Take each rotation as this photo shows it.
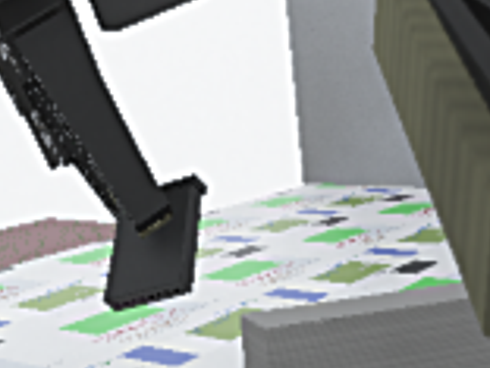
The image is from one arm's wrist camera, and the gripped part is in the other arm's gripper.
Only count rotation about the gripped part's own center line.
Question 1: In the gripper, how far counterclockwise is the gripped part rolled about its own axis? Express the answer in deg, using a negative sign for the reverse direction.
23
